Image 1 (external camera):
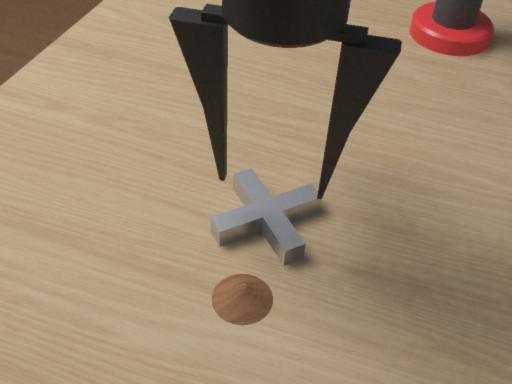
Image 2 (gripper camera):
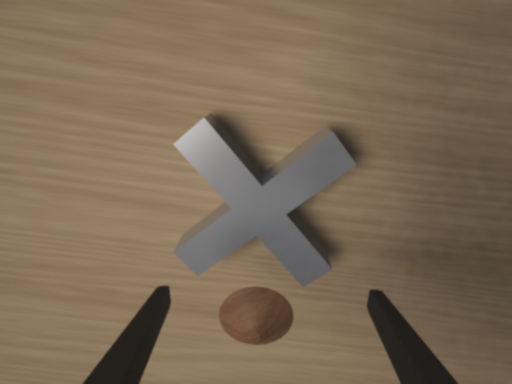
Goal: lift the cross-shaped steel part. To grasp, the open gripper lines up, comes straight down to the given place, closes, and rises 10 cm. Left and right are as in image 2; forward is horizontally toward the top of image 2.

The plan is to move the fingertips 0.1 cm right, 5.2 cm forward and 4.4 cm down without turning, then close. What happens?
A finger hits the cross-shaped steel part on the way in.

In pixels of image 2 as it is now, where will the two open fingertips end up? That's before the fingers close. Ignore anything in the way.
(192, 117) and (352, 119)
